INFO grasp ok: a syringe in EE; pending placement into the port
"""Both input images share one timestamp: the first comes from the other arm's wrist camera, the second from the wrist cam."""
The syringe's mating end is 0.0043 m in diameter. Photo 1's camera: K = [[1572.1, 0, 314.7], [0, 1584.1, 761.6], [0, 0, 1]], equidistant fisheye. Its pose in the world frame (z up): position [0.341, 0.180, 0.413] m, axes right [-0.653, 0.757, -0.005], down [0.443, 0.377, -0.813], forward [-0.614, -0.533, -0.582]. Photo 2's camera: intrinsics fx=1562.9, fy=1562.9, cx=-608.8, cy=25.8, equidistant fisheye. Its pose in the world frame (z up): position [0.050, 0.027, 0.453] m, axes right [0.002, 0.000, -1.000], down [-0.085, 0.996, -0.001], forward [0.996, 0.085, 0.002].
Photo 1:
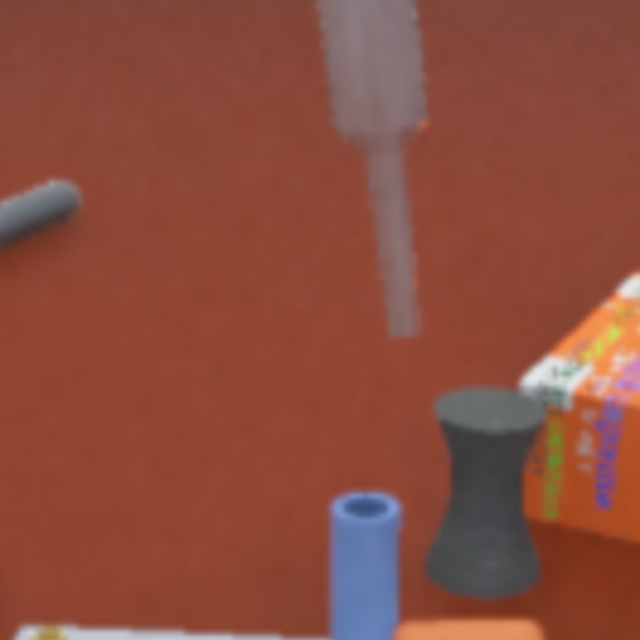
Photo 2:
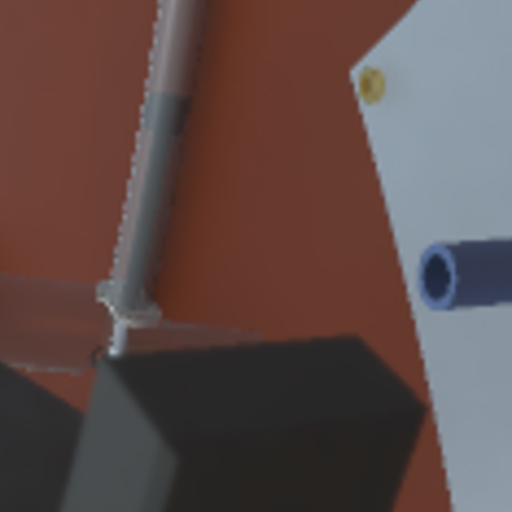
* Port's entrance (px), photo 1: (365, 507)
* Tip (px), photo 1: (404, 333)
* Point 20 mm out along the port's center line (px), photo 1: (367, 354)
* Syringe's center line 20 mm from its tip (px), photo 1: (385, 158)
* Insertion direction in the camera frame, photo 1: [0.00, 0.81, 0.58]
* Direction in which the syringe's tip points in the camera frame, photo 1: [0.12, 0.85, 0.51]
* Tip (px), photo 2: (255, 346)
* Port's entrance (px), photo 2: (436, 277)
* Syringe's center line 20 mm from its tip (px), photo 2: (113, 331)
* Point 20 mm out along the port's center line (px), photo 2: (308, 288)
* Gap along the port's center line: 25.2 mm
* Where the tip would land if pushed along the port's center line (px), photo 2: (417, 330)
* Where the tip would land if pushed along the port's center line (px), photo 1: (400, 532)
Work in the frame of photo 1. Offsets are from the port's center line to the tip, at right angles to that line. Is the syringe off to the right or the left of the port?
It's off to the right.
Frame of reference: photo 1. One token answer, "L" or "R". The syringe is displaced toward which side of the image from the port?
R
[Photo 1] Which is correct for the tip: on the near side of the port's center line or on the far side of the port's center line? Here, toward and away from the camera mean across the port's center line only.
Near side
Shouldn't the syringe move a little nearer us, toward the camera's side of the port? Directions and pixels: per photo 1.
No
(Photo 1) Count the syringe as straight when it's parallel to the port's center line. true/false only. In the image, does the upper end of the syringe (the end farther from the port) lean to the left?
true
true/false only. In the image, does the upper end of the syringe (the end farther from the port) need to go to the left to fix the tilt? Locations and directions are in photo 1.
false
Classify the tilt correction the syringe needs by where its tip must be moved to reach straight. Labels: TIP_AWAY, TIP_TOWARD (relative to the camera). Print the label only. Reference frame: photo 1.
TIP_AWAY
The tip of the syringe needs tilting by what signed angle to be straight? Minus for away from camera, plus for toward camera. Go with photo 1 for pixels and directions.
-5°
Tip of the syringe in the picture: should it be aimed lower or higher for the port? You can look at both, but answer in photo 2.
higher
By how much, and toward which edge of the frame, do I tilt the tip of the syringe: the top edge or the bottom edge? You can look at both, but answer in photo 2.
8° toward the top edge
